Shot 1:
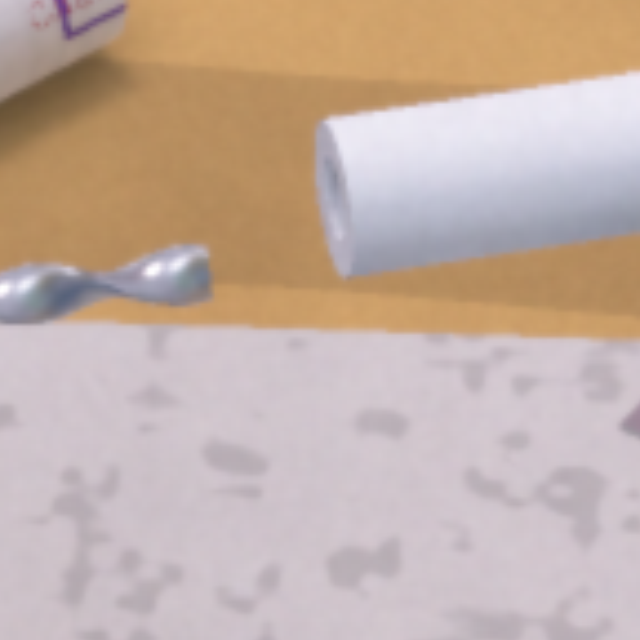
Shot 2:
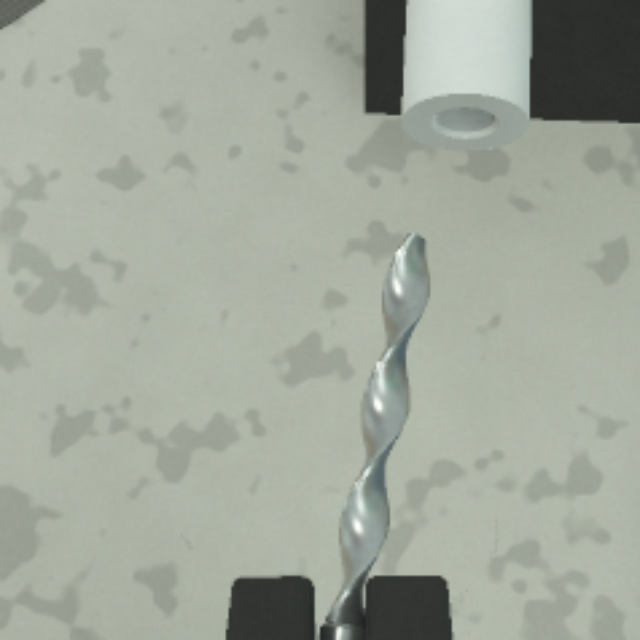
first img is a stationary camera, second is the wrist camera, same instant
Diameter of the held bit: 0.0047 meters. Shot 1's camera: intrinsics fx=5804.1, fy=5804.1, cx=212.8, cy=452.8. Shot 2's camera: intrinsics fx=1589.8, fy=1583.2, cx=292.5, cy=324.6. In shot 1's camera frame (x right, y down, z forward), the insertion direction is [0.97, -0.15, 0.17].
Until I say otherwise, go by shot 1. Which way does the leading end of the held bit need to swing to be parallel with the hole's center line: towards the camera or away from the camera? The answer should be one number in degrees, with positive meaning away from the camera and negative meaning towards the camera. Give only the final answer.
8.2
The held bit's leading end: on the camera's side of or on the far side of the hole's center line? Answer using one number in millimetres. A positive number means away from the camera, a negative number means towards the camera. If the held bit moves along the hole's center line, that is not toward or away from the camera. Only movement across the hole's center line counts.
8.5
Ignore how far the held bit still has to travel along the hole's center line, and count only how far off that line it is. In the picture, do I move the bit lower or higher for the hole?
Move it higher in the picture.
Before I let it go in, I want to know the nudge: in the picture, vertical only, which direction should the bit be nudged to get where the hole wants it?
Up
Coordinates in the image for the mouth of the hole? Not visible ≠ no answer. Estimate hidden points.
(333, 198)
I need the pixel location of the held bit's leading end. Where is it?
(209, 272)
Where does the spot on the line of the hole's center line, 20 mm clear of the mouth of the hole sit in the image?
(76, 237)
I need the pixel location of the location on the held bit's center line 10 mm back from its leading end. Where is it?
(81, 288)
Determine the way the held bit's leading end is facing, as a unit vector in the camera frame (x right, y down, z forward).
[0.99, -0.13, 0.03]
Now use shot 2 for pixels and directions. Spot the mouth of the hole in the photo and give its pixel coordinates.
(465, 123)
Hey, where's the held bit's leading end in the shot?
(415, 240)
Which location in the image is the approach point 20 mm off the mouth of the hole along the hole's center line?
(459, 319)
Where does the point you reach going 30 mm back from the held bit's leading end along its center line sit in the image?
(362, 538)
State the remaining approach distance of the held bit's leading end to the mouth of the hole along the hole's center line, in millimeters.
8.8 mm
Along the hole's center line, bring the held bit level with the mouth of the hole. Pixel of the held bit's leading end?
(418, 160)
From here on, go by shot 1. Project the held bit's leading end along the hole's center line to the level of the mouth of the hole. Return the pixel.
(320, 255)
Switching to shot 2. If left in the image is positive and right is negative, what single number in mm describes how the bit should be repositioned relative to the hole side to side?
-4.4 mm
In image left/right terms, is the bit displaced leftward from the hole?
Yes
